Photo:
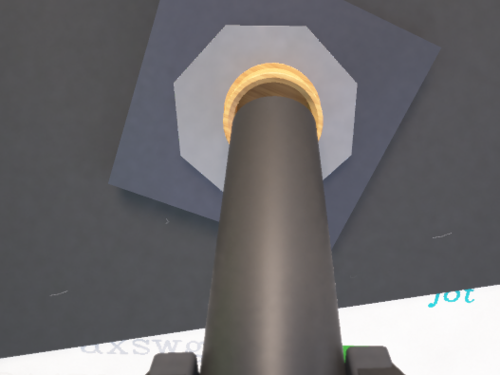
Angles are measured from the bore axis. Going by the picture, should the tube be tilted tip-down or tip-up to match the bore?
tip-down
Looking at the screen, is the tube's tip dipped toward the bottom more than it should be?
No
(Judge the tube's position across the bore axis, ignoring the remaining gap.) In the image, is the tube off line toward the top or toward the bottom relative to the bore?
Toward the top
